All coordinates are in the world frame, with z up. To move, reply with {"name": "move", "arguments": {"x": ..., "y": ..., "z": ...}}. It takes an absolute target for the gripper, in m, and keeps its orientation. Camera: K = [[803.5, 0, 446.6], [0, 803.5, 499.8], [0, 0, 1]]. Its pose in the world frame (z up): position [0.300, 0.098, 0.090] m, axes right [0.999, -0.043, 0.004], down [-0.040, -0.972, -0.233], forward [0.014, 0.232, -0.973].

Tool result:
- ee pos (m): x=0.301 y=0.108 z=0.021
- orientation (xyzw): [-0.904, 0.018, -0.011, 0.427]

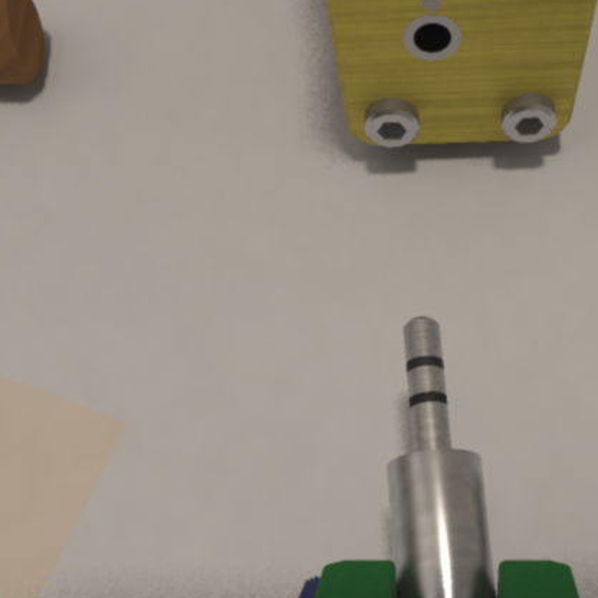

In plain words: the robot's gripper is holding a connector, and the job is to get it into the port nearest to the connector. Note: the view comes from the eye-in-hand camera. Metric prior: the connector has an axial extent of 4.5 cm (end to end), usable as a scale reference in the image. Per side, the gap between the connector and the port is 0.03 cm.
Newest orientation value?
[-0.904, 0.018, -0.011, 0.427]
